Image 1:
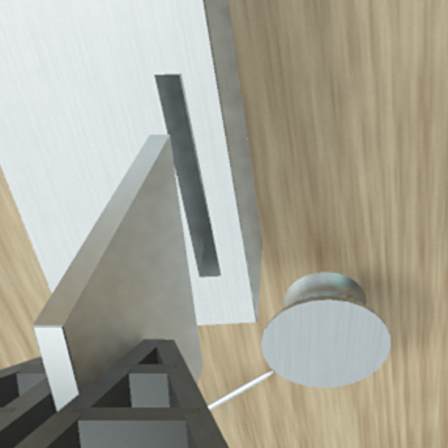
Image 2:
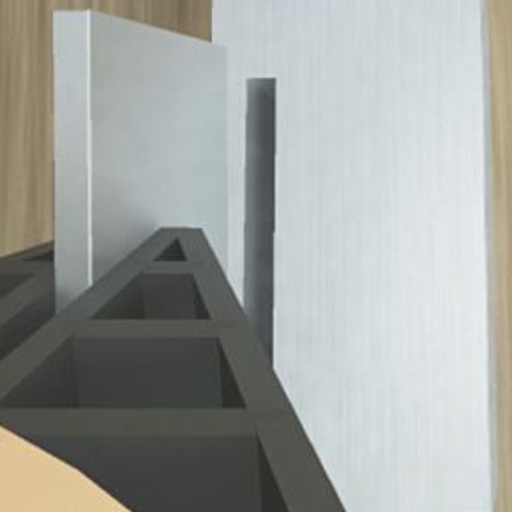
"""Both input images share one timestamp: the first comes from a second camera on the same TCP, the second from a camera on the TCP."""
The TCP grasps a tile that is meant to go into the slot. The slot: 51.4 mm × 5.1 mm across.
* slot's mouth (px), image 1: [191, 186]
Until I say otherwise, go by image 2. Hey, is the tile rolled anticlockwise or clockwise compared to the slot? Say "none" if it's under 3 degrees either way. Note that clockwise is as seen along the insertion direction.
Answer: none
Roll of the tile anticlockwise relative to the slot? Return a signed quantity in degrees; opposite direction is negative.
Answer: -1
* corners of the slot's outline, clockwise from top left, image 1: [153, 74], [181, 73], [221, 276], [199, 277]
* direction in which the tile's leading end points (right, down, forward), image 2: [0.00, -0.02, 1.00]
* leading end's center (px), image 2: [215, 222]
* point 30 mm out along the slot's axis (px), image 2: [203, 217]
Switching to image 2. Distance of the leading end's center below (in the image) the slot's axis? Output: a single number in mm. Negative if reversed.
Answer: 0.2
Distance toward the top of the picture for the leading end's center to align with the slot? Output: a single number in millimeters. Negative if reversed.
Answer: 0.2
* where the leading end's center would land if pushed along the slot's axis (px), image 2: [257, 233]
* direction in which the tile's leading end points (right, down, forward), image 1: [0.00, -0.53, 0.85]
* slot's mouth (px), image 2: [259, 232]
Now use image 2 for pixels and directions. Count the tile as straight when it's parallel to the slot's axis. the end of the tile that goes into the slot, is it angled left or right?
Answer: left
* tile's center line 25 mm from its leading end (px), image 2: [165, 244]
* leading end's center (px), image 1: [178, 259]
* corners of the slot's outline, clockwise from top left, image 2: [246, 78], [276, 77], [273, 393], [241, 394]
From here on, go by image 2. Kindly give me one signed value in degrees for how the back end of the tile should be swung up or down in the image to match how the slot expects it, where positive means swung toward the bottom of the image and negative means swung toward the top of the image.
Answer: -10°
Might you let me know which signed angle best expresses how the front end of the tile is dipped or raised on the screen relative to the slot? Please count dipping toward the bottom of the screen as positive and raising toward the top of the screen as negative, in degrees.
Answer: -10°
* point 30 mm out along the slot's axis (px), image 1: [173, 285]
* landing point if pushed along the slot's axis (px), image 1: [192, 185]
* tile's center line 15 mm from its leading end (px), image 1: [160, 305]
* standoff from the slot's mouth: 23.4 mm
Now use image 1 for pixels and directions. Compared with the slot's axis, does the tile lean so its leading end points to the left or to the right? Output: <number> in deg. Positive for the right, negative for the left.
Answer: 6
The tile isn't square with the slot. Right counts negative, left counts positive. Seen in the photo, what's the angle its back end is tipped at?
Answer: 6°
